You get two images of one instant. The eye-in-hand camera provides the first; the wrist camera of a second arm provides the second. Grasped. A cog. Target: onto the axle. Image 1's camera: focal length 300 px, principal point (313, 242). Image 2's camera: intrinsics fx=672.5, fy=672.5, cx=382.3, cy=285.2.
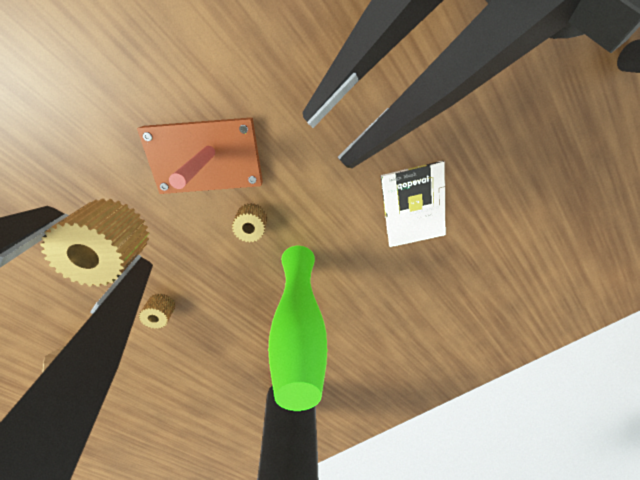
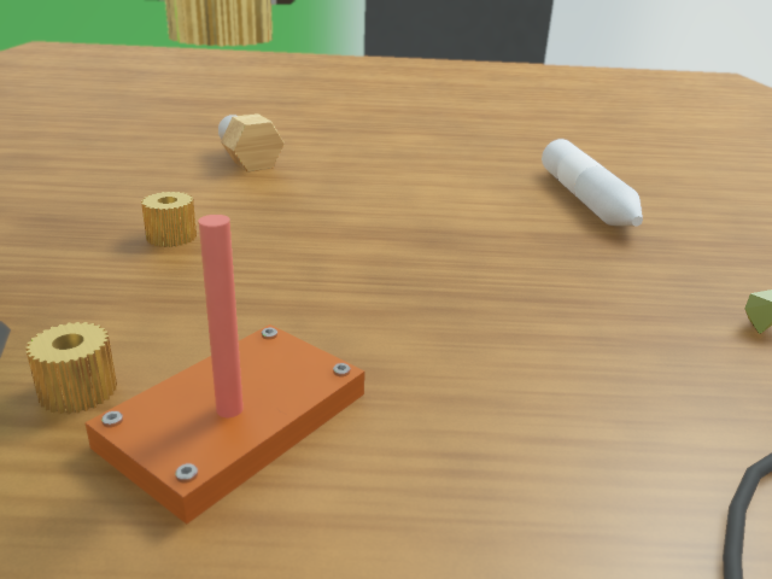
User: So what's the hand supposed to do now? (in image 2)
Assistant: Move the cog 5 mm left and 8 mm to the near side. Then slide it straight on.
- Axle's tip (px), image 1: (177, 181)
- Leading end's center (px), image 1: (115, 228)
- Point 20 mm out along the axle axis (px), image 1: (161, 196)
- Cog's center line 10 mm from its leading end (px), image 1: (100, 241)
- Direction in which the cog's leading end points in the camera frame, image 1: [-0.04, -0.50, 0.86]
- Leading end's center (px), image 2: (221, 38)
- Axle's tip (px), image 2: (214, 220)
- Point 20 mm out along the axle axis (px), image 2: (207, 144)
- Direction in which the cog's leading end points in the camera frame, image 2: [-0.04, 0.88, 0.47]
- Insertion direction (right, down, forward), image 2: [-0.04, 0.88, 0.47]
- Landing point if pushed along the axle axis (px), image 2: (232, 208)
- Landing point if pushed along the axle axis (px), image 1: (161, 188)
